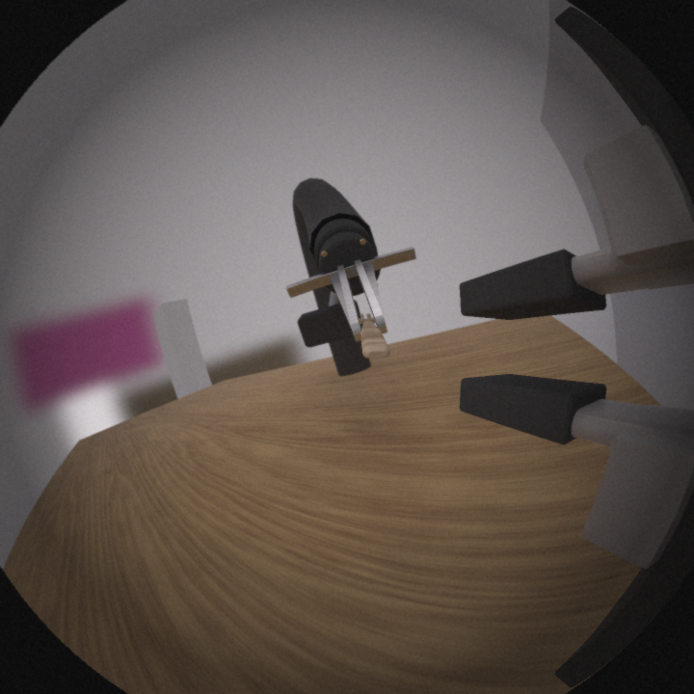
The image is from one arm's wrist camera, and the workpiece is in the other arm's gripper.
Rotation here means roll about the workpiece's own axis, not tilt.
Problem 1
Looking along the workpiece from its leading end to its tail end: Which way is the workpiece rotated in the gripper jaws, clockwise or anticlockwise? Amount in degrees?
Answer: 15 degrees clockwise
